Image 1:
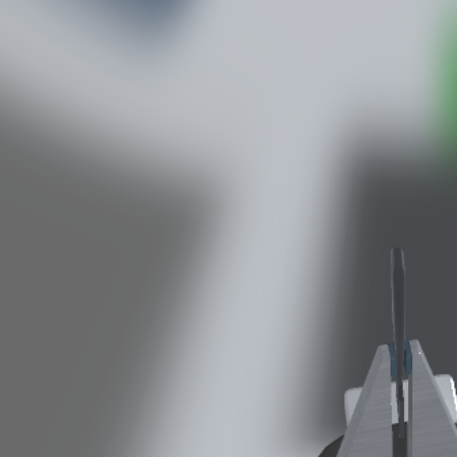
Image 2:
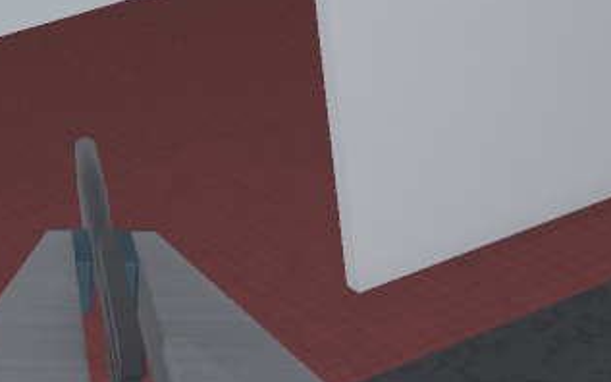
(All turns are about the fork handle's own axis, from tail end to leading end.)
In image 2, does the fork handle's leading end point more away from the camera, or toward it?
Away
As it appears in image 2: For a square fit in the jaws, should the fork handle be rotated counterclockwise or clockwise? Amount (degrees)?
Clockwise, 5°
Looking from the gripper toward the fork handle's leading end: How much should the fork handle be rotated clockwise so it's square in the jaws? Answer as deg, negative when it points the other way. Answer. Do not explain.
+5
